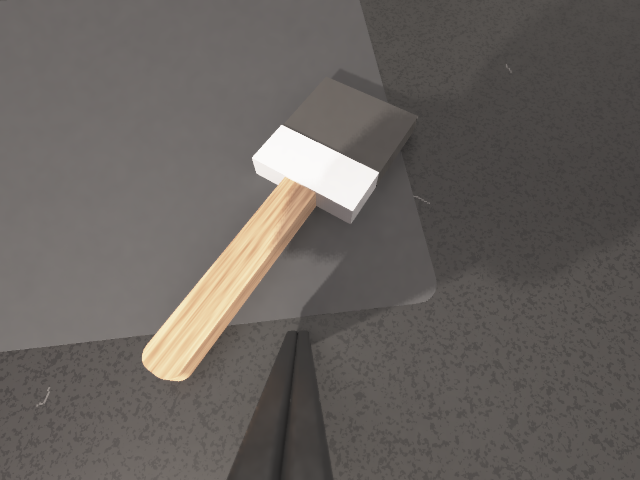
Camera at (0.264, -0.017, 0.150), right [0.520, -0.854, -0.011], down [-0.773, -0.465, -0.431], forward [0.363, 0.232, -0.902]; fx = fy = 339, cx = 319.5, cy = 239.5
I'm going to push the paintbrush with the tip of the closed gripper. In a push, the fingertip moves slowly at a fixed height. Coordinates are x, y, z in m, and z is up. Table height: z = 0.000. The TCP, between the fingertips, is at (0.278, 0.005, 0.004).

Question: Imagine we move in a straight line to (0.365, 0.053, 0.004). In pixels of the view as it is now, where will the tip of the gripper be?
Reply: (309, 152)

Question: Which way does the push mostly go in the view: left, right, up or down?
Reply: up

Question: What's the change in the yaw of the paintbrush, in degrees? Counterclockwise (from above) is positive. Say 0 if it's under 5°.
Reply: 0

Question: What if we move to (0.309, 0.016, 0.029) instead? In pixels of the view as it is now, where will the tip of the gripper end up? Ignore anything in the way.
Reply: (311, 245)

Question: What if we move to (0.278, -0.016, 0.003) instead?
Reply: (339, 369)

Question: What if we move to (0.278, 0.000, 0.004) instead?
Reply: (307, 345)
